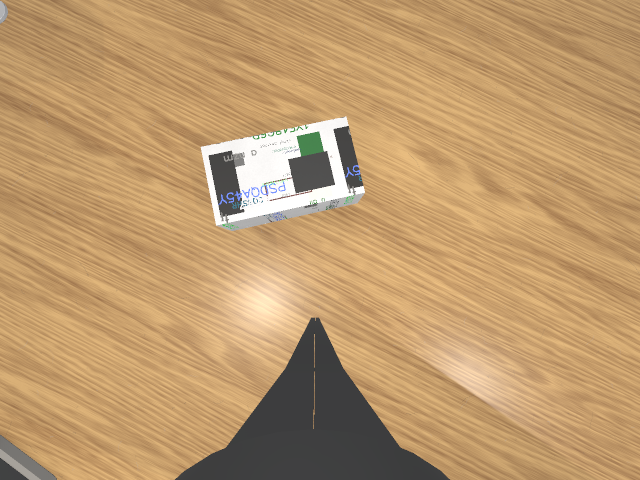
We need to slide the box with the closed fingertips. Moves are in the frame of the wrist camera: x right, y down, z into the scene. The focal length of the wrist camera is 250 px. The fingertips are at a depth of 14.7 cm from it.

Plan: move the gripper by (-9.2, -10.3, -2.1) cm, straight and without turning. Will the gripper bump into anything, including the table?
No.

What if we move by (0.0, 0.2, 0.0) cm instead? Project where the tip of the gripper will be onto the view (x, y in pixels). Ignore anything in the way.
(315, 326)

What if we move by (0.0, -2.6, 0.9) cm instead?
(315, 276)
